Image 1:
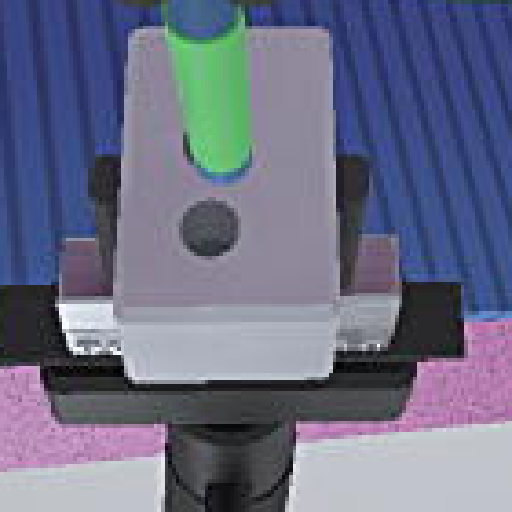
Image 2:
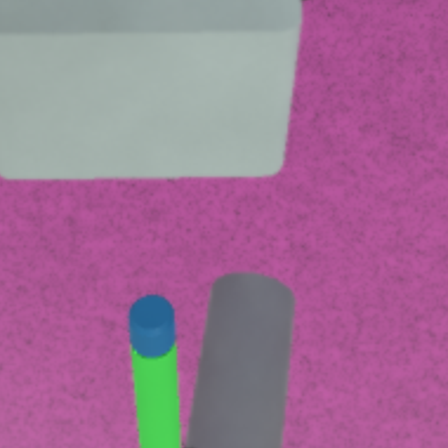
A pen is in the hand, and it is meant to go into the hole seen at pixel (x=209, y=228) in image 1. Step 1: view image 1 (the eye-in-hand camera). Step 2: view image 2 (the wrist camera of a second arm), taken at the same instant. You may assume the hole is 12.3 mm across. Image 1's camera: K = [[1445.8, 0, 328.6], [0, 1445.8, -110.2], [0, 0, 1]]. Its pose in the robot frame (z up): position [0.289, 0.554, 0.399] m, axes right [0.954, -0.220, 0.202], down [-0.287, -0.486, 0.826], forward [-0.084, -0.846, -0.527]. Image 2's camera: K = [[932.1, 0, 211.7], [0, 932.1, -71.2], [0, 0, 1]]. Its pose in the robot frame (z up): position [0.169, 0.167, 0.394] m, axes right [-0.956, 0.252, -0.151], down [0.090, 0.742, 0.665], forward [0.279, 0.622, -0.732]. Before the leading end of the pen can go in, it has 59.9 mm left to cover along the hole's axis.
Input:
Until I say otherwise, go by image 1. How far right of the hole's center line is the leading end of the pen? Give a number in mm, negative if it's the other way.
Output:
3
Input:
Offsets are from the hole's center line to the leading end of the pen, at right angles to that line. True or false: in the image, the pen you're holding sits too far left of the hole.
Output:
False
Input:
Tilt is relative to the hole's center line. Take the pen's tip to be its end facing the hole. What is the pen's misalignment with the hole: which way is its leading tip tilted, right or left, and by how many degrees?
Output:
Right, 2 degrees
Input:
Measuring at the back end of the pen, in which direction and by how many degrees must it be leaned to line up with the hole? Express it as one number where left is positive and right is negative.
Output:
-2°
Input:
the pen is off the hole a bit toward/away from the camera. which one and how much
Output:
toward, 14 mm
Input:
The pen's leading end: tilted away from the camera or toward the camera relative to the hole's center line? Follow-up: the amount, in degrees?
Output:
Away, 11 degrees
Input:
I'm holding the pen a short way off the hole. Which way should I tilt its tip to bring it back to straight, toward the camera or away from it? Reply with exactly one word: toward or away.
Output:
toward
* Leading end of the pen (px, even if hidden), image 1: (223, 157)
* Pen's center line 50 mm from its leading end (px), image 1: (210, 60)
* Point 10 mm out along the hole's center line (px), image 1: (208, 207)
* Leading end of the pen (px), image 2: (151, 312)
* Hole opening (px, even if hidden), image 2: (164, 86)
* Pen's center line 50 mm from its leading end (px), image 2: (160, 439)
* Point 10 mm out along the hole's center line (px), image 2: (166, 119)
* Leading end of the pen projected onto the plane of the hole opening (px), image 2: (138, 157)
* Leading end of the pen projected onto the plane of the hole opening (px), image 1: (229, 293)
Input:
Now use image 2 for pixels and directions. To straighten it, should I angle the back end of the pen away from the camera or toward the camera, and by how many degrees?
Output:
Away from the camera, 11 degrees
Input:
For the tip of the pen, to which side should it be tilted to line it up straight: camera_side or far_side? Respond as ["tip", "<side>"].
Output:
["tip", "camera_side"]
